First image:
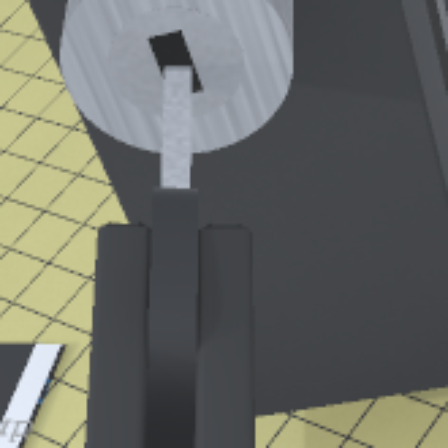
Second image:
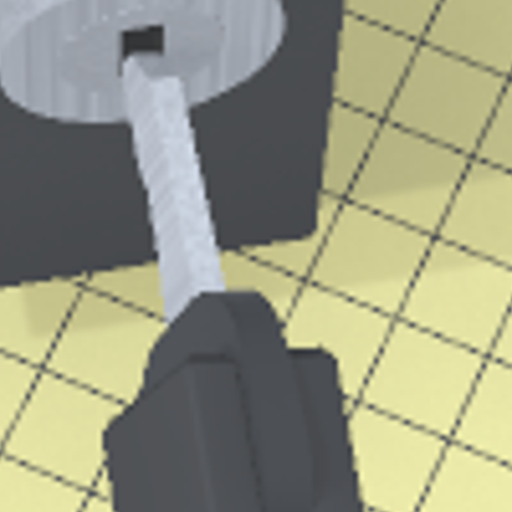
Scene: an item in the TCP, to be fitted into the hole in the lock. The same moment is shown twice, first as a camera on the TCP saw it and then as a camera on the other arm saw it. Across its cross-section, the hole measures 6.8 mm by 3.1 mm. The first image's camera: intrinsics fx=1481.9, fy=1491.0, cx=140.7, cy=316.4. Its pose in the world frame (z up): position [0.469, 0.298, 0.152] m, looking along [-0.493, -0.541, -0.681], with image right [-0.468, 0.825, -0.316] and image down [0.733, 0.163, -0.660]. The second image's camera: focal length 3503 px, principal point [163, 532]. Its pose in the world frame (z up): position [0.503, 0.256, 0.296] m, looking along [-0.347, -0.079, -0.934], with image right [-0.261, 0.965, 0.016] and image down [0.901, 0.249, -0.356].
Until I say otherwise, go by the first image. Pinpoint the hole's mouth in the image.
[176, 64]
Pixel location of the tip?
[178, 73]
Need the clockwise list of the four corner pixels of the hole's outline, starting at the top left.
[147, 37], [181, 29], [204, 90], [171, 98]
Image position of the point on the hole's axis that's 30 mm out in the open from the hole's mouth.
[156, 314]
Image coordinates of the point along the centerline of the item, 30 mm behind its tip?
[172, 339]
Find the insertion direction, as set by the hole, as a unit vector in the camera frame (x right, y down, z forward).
[0.06, -0.73, 0.68]
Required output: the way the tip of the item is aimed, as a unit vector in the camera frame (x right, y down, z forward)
[0.03, -0.77, 0.64]
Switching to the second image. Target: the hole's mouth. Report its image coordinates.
[141, 50]
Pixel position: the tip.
[141, 59]
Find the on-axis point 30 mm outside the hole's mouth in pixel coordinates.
[221, 437]
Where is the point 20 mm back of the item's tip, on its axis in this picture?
[197, 319]
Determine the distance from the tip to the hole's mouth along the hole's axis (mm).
0 mm
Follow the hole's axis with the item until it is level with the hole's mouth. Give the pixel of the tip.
[140, 56]
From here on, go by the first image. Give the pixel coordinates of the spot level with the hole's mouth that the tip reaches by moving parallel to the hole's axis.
[178, 71]
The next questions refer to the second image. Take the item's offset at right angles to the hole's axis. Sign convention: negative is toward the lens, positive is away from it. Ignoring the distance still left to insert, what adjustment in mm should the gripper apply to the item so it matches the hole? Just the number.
-1
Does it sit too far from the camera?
Yes.
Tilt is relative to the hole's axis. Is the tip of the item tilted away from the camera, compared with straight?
No
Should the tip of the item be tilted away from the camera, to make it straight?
Yes
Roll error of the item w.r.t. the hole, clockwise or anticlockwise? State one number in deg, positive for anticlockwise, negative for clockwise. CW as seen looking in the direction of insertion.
-18
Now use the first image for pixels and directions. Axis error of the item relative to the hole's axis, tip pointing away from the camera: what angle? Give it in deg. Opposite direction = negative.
-3
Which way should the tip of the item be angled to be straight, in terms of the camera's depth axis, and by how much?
Away from the camera, 3°
